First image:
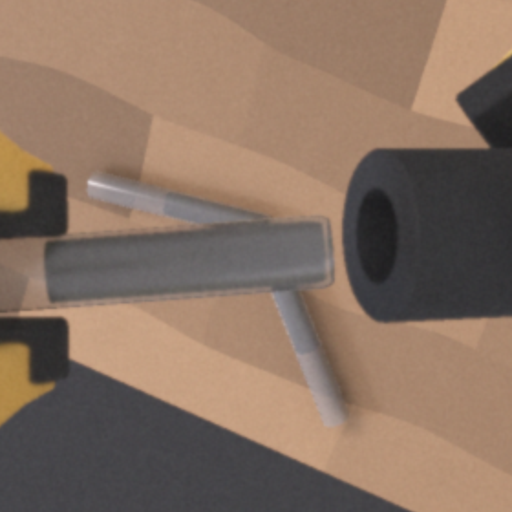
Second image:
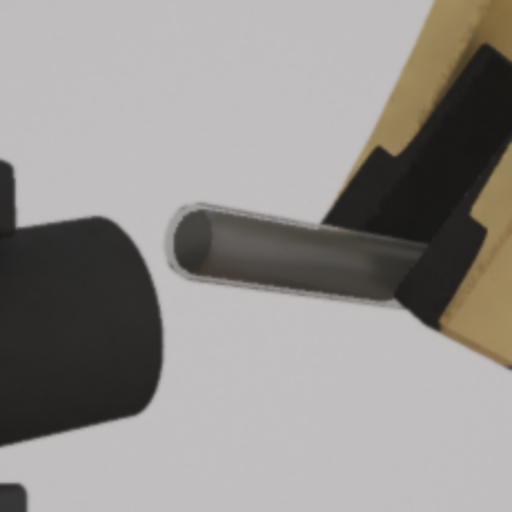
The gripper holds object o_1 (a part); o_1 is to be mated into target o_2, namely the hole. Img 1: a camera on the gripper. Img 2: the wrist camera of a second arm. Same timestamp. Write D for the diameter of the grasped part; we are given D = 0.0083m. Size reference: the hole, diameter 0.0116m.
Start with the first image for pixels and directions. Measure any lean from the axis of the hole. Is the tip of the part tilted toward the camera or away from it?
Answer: toward
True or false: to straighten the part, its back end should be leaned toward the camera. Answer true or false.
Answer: true
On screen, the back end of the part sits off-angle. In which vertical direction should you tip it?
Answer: Up
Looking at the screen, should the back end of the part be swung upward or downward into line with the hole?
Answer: upward
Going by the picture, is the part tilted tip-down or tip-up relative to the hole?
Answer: tip-up
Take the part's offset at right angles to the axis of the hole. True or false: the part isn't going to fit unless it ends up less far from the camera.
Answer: False
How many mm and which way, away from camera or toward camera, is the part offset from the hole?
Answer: 7 mm toward the camera.
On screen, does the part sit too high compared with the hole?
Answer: No
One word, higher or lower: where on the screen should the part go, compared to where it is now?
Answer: higher
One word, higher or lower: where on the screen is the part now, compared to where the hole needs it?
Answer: lower
